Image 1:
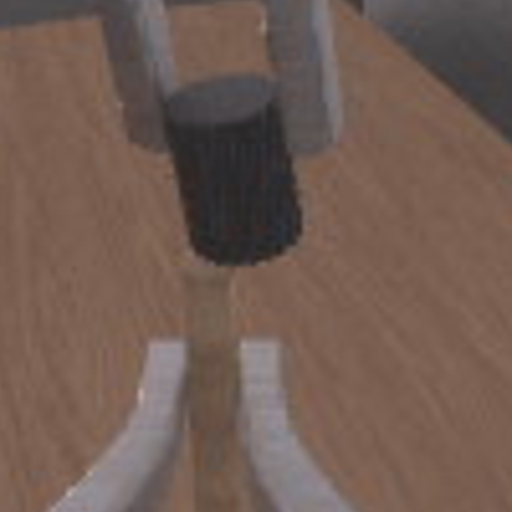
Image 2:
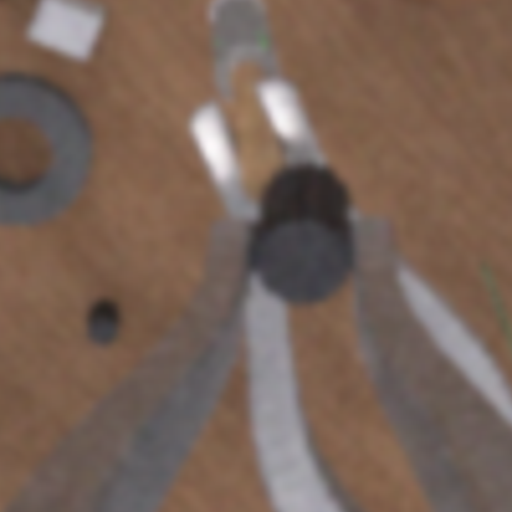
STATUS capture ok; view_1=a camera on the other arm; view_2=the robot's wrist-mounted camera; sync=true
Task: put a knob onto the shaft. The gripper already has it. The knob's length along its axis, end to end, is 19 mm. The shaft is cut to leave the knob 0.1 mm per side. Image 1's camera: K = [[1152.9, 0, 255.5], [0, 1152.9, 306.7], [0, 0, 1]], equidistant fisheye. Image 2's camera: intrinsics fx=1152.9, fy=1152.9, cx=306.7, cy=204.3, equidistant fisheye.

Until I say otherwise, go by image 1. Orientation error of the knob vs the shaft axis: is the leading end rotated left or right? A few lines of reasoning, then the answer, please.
Leading end at (247, 235)
10 mm back along its center line: (234, 165)
If it were straight, that would be at (245, 163)
The difference has a component of 11.2 px left
At about 8.32 px/mm, that's 11.2 / 8.32 = 1.3 mm
Its tail end leans asin(1.3 / 10) = 7° that way, so its leading end points right
=> right
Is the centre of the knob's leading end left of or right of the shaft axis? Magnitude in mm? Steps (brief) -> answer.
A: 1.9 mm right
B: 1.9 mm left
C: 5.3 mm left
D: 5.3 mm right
Leading end at (247, 235), shaft at (206, 261)
Gap along the axis ≈ 5.6 mm
Pushed straight on, it lands at (248, 273)
Its miss has a component of 41.3 px right
Scale that way ≈ 7.79 px/mm
Offset = 41.3 / 7.79 = 5.3 mm
=> D
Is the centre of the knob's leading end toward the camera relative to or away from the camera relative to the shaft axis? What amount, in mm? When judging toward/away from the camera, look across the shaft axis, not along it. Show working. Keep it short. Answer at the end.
Image 1: leading end at (247, 235), shaft at (206, 261)
Image 2: leading end at (305, 201), shaft at (263, 184)
Let g be the gap along the axis, d the offset away from image 1's camera, and s the offset to the right in image 1
s ≈ 5.3 mm
In image 1 it looks 3.0 mm out along the axis: 0.86 g + 0.52 d - 0.01 s = 3.0
In image 2 it looks 3.7 mm out along the axis: 0.38 g - 0.88 d - 0.28 s = 3.7
Solving: g = 5.6 mm, d = -3.5 mm
=> 3.5 mm toward
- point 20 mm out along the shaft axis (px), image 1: (199, 120)
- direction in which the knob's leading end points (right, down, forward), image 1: [0.15, 0.81, 0.57]
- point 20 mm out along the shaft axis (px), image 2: (271, 236)
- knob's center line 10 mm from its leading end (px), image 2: (304, 232)
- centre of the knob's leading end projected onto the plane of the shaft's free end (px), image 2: (302, 187)
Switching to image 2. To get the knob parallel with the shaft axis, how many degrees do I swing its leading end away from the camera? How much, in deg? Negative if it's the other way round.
4
